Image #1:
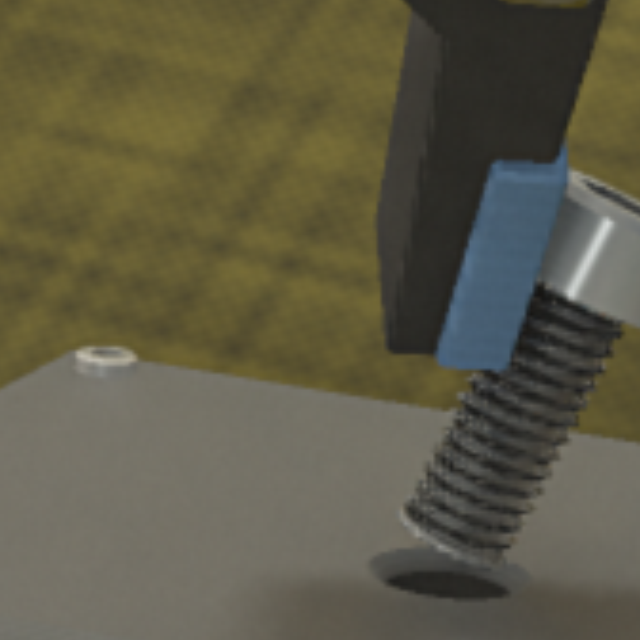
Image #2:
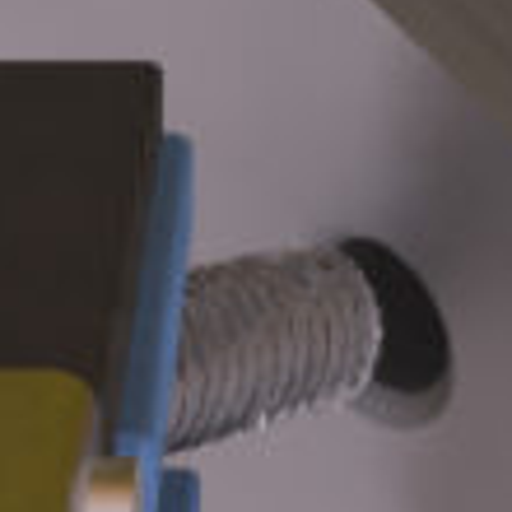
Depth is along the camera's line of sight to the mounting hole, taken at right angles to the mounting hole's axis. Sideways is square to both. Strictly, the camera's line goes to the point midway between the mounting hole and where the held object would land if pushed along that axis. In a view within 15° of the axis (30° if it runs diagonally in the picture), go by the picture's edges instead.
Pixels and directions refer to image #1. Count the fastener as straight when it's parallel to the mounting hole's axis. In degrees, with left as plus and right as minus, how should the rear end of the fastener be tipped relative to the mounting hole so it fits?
+21°

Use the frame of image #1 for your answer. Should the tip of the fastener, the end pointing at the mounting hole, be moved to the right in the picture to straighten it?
Yes

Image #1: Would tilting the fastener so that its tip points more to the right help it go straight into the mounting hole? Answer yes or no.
yes

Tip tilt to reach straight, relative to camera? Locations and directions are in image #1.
4° away from the camera.

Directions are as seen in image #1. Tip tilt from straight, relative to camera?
4° toward the camera.

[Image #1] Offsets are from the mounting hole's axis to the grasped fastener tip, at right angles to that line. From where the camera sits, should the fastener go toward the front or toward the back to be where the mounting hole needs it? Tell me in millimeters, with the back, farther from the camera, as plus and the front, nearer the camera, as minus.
-2.3 mm

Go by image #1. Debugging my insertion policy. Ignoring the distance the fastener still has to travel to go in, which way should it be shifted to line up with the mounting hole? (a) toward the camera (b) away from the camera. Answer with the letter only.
a

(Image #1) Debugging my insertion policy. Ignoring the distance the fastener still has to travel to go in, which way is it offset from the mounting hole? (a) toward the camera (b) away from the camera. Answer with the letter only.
b
